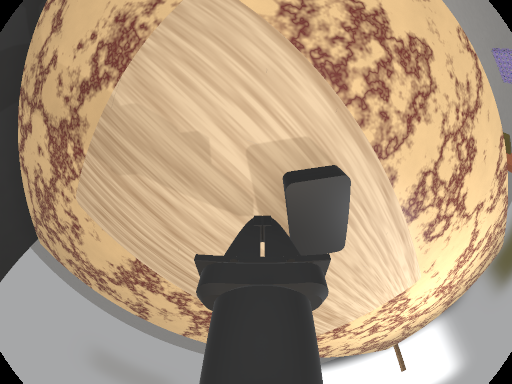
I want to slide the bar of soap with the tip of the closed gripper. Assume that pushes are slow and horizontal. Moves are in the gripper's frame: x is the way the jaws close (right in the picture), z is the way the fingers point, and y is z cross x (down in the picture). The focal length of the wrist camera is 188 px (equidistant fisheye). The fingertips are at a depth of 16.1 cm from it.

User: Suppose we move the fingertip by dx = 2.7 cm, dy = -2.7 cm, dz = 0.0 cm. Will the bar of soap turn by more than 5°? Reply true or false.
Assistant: true

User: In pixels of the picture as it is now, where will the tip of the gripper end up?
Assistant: (296, 196)

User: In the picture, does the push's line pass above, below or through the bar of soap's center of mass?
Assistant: Above it
